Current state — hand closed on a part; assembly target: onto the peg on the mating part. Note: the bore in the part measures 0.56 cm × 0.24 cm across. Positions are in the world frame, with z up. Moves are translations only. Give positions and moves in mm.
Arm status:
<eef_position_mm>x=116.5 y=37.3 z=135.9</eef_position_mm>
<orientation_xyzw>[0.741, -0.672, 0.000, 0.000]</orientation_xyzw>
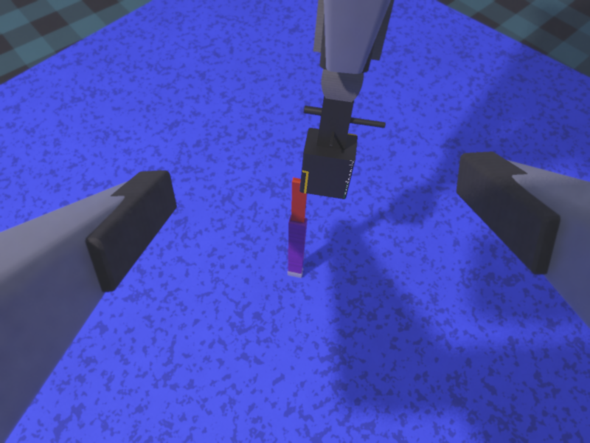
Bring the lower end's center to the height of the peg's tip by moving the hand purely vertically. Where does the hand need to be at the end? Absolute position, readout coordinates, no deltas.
x=116.5 y=37.3 z=134.6
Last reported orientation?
[0.741, -0.672, 0.000, 0.000]
